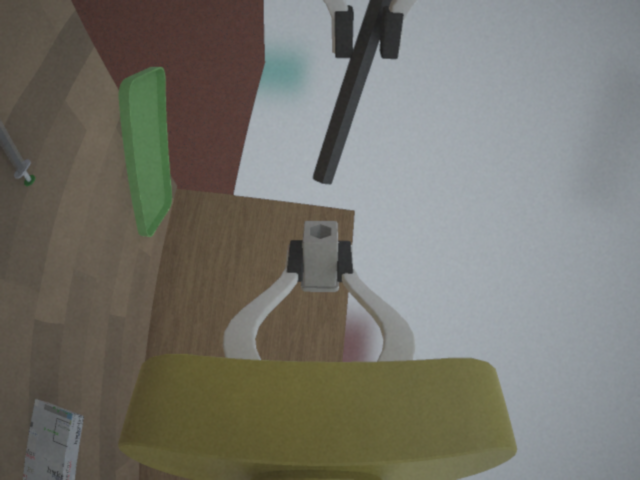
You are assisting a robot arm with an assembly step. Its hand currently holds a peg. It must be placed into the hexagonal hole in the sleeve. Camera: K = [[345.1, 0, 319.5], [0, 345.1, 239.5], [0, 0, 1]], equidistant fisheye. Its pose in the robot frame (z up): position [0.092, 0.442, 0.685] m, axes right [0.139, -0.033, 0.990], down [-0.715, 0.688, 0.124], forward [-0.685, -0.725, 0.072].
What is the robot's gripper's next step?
Tilt the peg's tail end 16° to the left and 13° toward the viewer, pivoting on its leading end. Move the peg 6.0 mm toward the viewer. Then push it straight in.
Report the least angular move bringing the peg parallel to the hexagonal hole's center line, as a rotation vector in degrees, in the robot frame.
[3, 16, 12]
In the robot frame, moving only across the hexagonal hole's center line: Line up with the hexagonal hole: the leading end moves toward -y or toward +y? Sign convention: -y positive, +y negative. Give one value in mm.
-5.9
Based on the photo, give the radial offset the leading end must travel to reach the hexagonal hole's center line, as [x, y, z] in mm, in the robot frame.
[0.5, 5.9, -0.2]
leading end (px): (321, 181)
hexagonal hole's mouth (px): (320, 231)
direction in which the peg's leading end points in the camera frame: [-0.29, 0.86, 0.42]
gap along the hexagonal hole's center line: 22.9 mm
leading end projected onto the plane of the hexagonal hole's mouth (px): (321, 223)
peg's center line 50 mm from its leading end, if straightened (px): (323, 65)
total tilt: 20°
